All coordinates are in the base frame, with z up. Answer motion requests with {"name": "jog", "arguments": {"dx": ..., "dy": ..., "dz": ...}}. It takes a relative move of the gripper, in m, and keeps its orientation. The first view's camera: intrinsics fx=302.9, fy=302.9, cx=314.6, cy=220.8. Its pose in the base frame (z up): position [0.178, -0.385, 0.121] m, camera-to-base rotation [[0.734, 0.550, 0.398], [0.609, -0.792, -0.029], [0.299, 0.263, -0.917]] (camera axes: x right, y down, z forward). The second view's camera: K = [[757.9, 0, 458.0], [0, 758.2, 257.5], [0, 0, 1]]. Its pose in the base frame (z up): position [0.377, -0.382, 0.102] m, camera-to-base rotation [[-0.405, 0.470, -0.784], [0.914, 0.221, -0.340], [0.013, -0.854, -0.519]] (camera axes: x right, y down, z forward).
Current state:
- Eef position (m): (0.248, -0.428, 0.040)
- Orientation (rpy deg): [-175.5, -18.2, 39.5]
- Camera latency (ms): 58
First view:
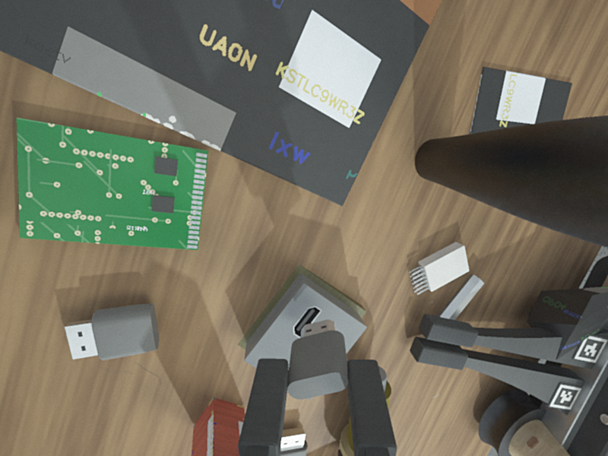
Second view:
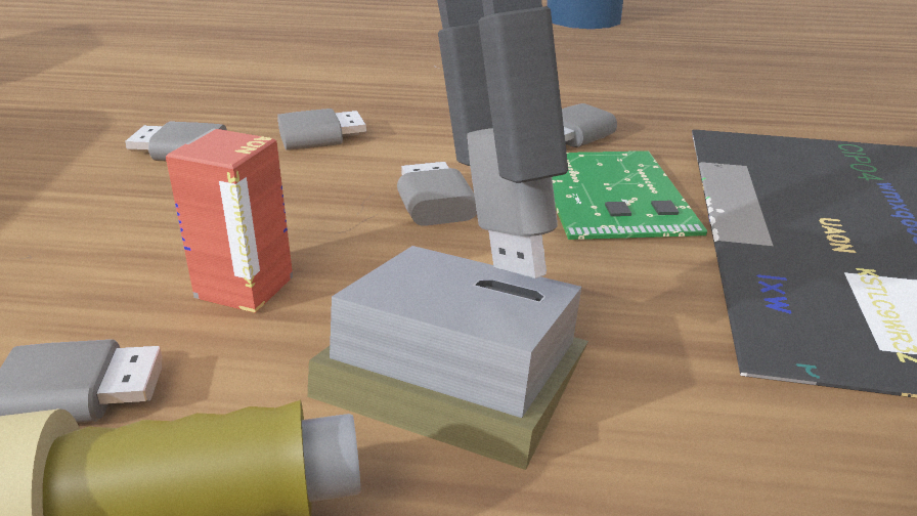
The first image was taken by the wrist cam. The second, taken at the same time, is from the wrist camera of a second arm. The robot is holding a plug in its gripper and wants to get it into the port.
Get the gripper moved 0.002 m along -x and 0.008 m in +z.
{"name": "jog", "arguments": {"dx": -0.002, "dy": 0.000, "dz": 0.008}}
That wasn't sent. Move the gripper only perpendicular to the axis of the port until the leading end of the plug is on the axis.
{"name": "jog", "arguments": {"dx": -0.003, "dy": -0.003, "dz": -0.001}}
